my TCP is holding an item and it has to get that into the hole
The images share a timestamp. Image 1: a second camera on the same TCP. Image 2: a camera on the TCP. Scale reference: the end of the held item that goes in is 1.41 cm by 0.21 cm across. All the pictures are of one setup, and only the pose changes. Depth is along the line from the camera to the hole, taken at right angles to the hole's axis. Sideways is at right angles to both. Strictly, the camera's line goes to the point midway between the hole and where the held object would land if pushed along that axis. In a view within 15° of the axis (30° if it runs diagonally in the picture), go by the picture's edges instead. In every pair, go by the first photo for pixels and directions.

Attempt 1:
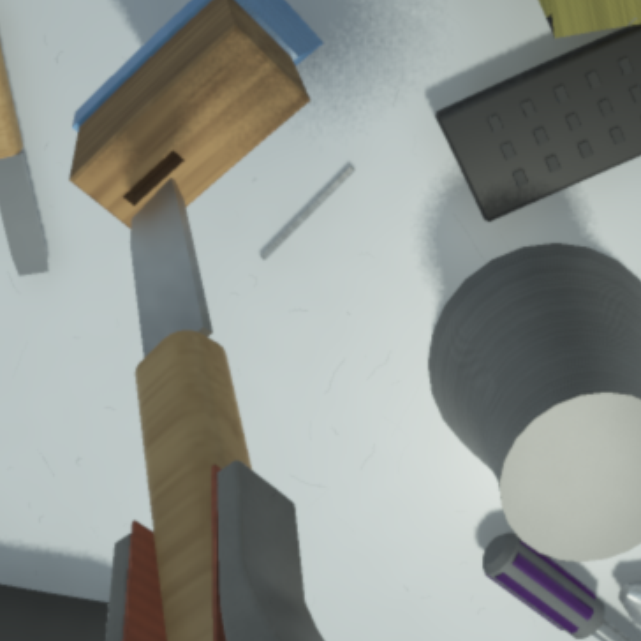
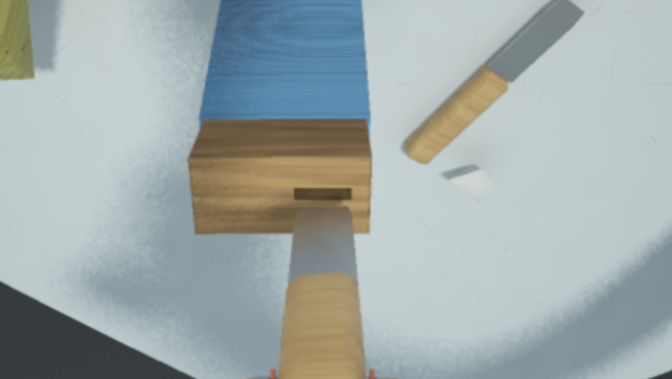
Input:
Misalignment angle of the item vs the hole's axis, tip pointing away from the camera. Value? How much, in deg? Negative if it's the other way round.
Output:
-5
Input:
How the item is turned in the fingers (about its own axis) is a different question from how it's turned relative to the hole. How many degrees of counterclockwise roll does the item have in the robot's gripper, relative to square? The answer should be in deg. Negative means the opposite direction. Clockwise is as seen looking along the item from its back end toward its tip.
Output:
5
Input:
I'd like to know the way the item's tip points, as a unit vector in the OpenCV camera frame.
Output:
[-0.13, -0.73, 0.67]

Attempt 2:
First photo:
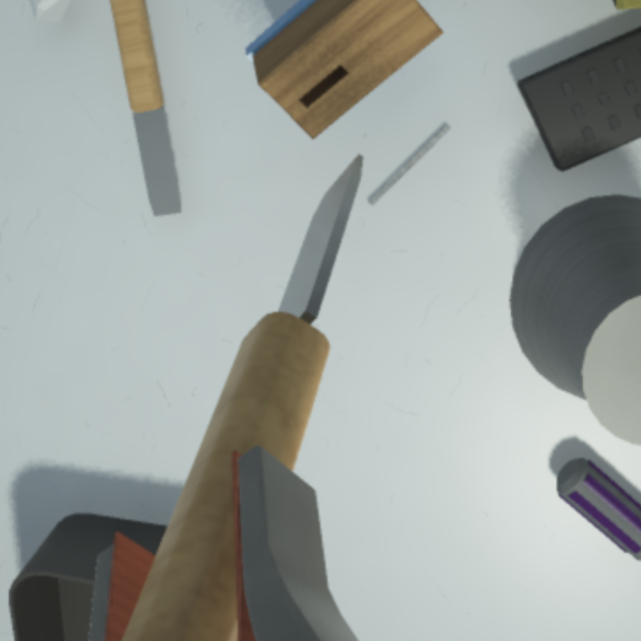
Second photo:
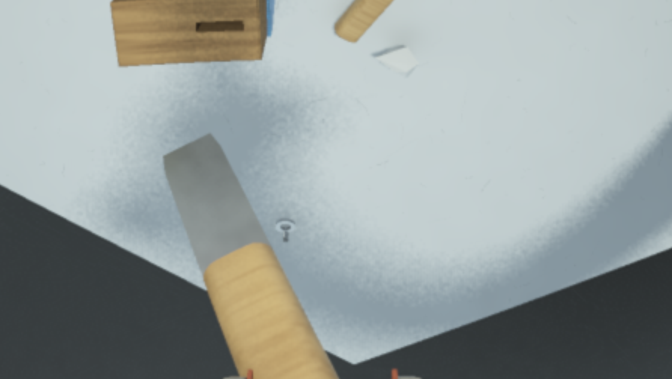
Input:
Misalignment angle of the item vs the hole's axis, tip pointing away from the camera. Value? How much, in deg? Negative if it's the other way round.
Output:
-3
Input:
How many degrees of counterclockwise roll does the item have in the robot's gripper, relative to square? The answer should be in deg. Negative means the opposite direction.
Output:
16
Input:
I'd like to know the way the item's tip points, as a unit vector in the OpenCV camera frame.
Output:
[0.31, -0.74, 0.59]

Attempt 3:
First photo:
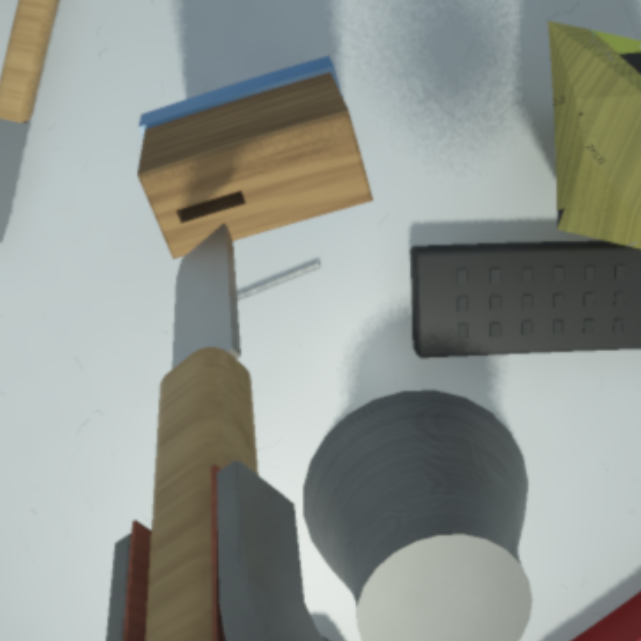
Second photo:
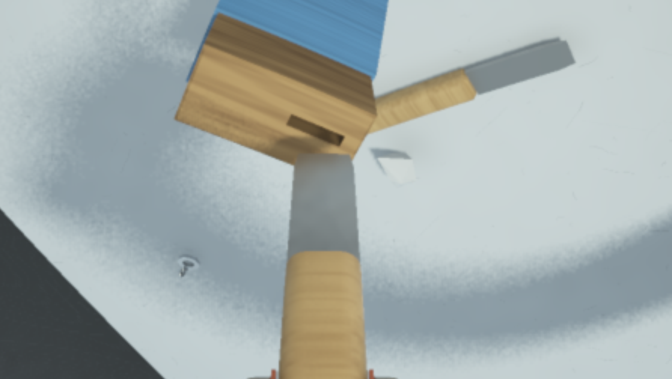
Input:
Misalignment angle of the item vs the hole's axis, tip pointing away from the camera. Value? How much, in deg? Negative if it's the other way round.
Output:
0
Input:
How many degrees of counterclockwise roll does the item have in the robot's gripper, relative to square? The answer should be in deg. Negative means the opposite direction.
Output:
0
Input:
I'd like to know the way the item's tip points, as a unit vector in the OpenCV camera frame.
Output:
[0.00, -0.64, 0.77]

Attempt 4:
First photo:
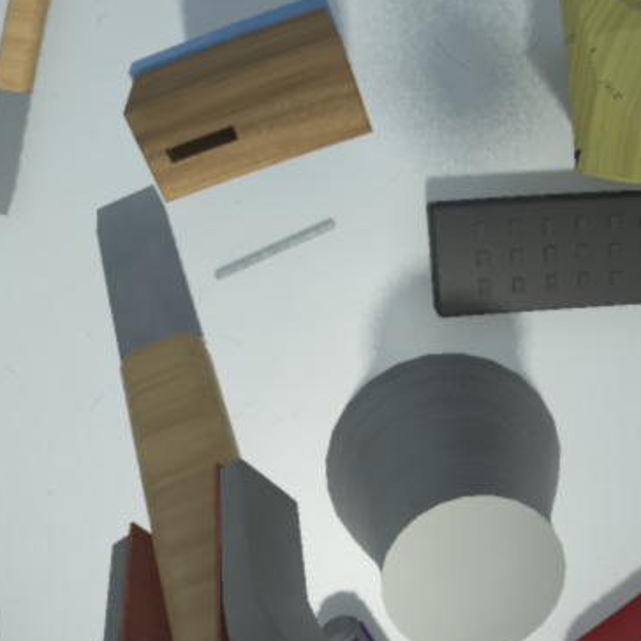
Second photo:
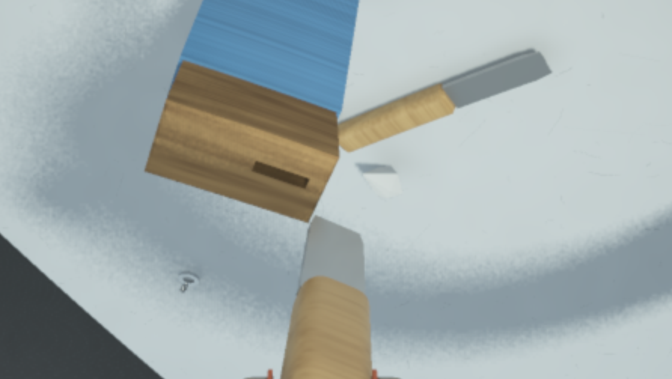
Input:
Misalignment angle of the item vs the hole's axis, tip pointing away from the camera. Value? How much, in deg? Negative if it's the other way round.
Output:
-7
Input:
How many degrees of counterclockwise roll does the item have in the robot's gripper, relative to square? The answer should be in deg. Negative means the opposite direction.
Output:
-23
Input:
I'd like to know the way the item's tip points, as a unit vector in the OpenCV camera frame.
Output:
[-0.20, -0.73, 0.65]
